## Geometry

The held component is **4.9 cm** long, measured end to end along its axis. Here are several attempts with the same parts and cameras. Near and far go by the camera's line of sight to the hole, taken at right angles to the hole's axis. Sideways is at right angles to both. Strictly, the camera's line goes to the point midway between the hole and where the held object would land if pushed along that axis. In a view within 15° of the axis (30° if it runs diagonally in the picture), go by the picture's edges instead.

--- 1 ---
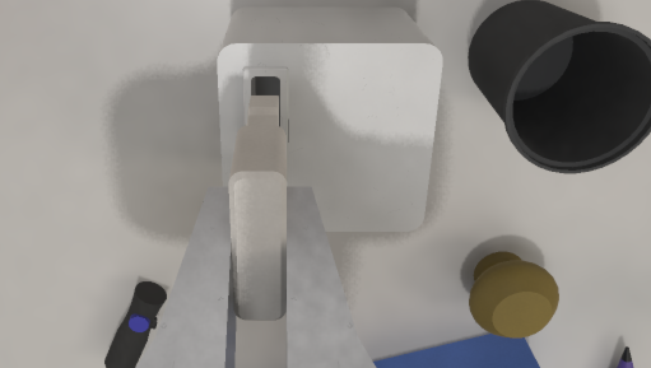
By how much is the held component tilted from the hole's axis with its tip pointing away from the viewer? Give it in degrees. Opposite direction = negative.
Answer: 0.0
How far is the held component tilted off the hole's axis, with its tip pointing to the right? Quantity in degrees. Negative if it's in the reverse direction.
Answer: 0.0
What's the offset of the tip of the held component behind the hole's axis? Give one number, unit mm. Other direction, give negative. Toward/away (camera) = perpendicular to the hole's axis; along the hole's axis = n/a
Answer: 0
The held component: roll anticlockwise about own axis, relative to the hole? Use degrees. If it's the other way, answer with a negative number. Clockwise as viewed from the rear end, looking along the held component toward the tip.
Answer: 0.0
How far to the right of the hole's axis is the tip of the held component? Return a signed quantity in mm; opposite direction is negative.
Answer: 0
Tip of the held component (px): (265, 142)
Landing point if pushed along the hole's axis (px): (266, 128)
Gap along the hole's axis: 10 mm

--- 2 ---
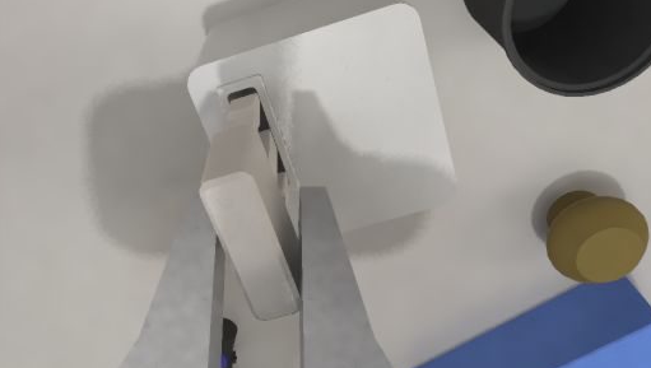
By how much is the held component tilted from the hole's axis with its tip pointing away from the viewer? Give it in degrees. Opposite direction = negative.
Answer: -0.5
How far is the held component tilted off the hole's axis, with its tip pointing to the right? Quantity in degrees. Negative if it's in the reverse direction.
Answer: -0.4
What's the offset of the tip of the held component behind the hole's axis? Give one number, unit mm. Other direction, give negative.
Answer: 0
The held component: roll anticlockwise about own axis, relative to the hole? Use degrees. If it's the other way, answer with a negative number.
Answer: 0.0
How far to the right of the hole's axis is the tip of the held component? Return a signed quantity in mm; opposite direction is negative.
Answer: 0
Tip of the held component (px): (260, 141)
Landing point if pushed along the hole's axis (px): (260, 141)
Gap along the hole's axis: 0 mm

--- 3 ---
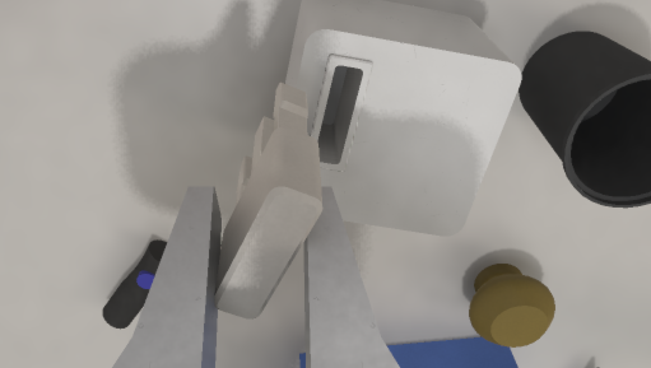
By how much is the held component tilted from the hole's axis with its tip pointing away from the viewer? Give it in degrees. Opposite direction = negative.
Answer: -3.7
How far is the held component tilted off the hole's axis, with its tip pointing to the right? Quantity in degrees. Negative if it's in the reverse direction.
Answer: 0.9
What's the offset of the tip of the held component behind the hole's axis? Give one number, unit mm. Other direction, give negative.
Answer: -4
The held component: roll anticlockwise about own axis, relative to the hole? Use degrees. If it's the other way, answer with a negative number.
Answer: -13.3
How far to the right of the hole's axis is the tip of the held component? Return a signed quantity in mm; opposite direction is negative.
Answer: -17
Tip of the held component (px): (272, 129)
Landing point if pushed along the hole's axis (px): (273, 109)
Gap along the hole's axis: 12 mm

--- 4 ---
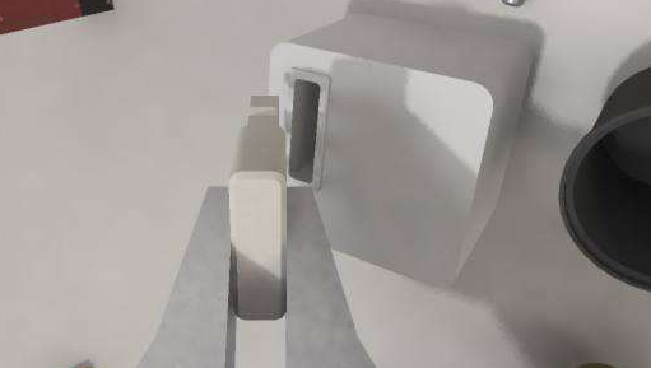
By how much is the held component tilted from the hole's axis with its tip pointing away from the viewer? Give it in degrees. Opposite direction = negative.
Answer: 24.3
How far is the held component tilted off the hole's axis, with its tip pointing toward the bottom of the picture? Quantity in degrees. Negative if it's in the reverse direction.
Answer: -19.9
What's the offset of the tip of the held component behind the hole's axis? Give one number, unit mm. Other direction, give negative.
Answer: 3
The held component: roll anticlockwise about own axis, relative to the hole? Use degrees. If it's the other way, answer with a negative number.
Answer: 3.2
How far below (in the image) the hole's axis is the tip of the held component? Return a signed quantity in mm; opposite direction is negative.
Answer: -3
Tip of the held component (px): (265, 142)
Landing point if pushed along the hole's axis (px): (288, 128)
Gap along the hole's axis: 12 mm

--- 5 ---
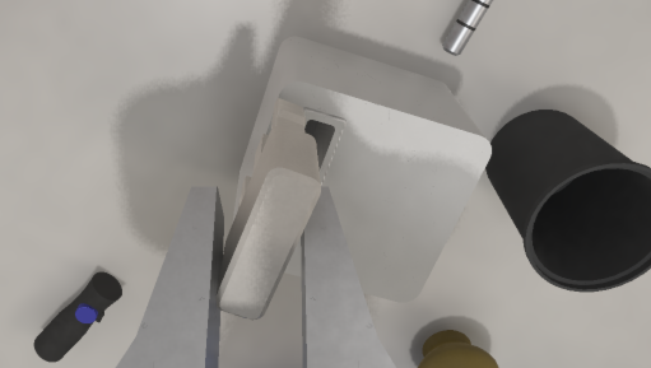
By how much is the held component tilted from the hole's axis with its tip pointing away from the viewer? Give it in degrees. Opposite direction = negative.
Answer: 2.0
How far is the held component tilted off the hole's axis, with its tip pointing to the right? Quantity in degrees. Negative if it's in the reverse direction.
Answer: 0.6
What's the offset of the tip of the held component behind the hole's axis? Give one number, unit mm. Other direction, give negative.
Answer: -8
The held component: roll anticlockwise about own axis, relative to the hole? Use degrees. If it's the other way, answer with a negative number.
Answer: -3.6
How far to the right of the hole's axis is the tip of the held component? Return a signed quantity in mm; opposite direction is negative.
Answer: -8
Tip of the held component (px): (272, 147)
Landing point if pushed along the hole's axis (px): (272, 144)
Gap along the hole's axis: 2 mm

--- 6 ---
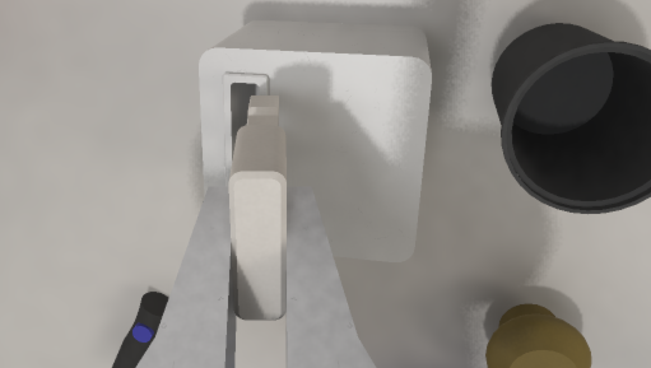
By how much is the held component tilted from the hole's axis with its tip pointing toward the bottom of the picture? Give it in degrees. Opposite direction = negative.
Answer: -3.9
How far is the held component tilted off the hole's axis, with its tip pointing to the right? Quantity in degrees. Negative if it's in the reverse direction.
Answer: -11.0
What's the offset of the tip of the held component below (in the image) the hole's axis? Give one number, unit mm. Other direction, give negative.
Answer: 0
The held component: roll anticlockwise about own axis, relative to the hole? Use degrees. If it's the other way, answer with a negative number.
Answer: 0.0
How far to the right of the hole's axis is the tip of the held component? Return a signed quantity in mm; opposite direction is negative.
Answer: 6
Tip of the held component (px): (265, 142)
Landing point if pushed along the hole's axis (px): (268, 138)
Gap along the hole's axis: 3 mm

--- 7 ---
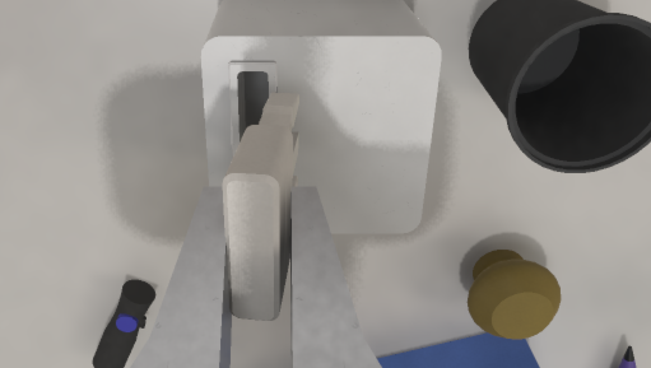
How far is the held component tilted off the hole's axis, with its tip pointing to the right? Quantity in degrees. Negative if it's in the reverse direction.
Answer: 7.4
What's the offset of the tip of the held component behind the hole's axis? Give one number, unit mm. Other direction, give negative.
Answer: 3
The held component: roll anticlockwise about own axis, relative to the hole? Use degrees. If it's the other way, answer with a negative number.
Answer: 0.0
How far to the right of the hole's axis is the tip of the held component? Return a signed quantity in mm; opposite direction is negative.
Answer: 8
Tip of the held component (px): (284, 140)
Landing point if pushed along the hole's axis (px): (284, 137)
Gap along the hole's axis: 2 mm

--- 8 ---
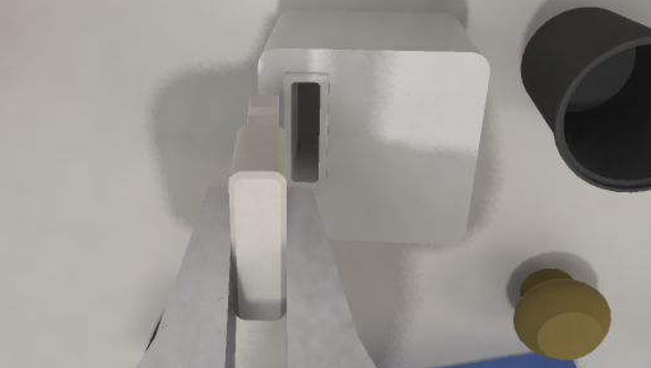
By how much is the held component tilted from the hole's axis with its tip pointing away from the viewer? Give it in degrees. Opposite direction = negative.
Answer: 1.3
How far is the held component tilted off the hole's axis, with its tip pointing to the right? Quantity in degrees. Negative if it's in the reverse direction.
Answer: -5.5
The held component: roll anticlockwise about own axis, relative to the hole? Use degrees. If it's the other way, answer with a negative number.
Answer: -0.3
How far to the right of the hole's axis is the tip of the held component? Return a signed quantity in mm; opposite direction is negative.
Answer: -10
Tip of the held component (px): (265, 142)
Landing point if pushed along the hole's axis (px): (269, 129)
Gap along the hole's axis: 9 mm
